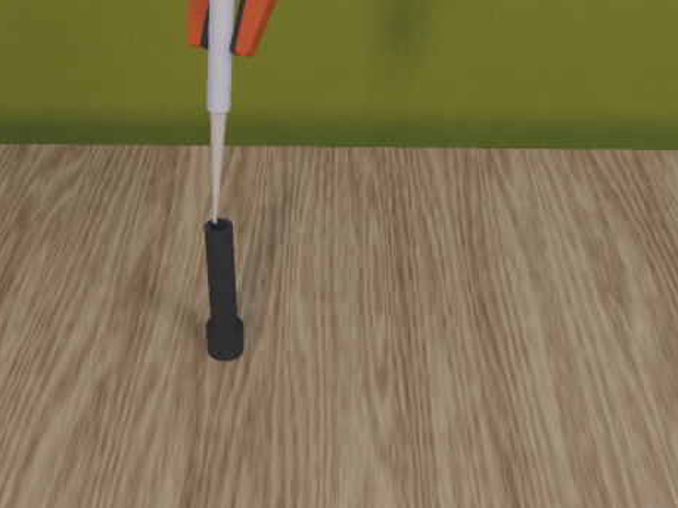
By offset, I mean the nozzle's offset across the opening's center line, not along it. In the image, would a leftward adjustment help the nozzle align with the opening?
No
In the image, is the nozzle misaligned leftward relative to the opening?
Yes
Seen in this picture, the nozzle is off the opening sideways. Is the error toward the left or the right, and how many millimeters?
Toward the left, 1.2 mm
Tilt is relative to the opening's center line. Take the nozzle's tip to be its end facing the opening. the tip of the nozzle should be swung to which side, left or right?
right
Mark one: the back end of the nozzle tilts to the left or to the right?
right
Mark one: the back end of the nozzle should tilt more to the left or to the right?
left
